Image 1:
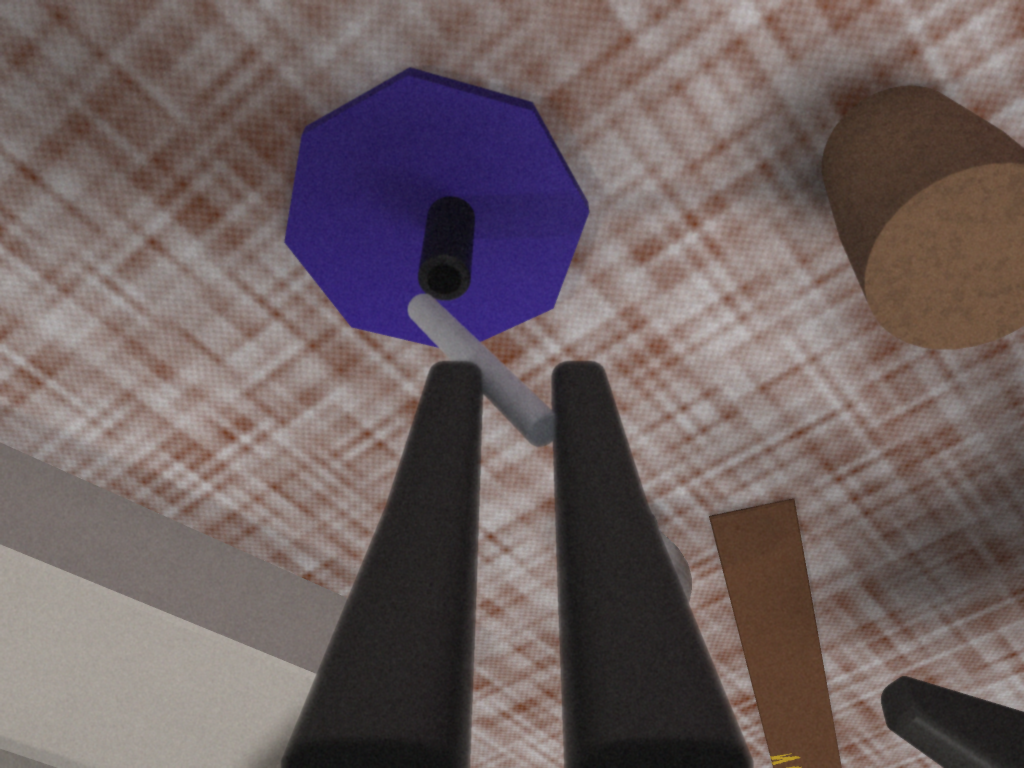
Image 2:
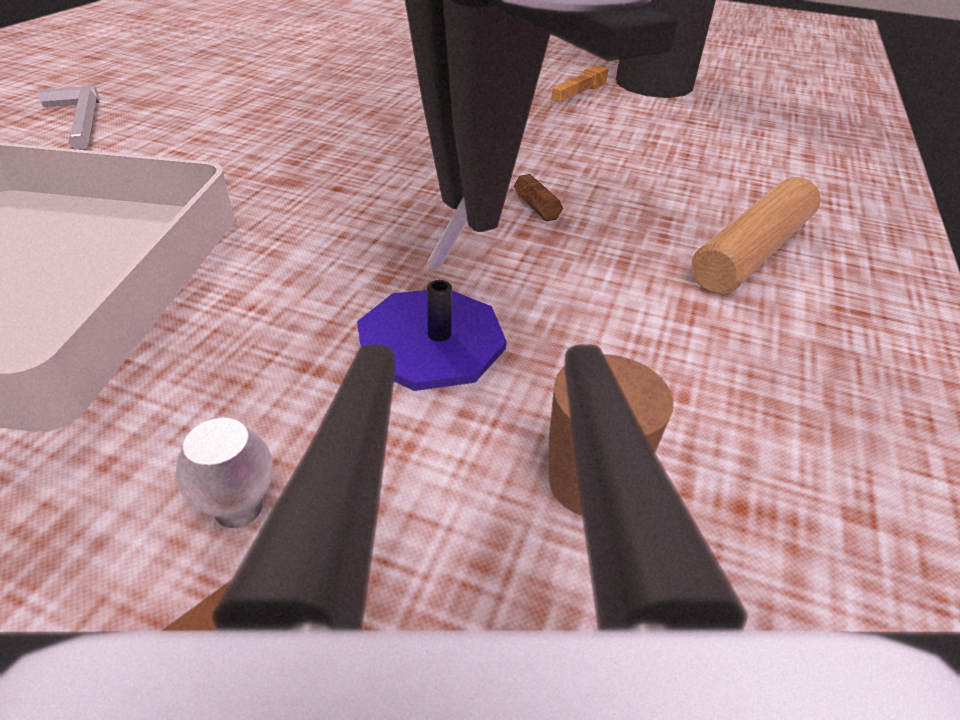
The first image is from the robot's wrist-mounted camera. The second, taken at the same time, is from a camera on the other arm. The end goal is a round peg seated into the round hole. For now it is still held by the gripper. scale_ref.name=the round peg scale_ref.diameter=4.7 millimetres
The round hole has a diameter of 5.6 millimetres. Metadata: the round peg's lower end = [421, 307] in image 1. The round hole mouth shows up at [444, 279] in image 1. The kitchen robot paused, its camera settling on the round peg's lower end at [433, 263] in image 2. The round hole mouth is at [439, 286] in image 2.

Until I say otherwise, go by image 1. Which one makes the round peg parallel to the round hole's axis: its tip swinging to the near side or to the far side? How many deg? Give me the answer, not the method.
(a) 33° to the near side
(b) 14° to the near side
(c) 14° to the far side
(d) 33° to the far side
b
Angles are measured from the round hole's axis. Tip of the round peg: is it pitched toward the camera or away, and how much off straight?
Away, 14°
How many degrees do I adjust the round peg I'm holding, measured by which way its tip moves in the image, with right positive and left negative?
24°
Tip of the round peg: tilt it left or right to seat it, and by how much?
Right by 24°
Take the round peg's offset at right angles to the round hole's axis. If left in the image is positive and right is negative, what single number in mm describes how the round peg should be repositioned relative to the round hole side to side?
-3.0 mm
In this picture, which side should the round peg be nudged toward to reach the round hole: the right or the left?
It should be nudged toward the right.
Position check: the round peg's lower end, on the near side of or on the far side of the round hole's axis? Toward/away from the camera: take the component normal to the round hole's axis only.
Far side
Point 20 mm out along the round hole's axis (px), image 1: [435, 351]
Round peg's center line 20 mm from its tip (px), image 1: [473, 358]
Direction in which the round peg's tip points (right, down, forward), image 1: [-0.44, -0.42, 0.79]
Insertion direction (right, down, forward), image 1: [0.00, -0.61, 0.79]
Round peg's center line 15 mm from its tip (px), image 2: [449, 237]
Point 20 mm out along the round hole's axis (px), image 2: [439, 234]
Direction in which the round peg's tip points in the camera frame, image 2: [-0.39, 0.45, 0.81]
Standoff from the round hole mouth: 7.3 mm
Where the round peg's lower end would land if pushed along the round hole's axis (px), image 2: [433, 281]
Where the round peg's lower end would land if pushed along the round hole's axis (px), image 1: [425, 282]
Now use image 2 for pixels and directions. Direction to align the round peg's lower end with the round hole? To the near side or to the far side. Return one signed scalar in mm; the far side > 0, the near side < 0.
-2.5
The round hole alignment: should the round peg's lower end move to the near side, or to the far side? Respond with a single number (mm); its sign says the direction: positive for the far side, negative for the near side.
-2.5
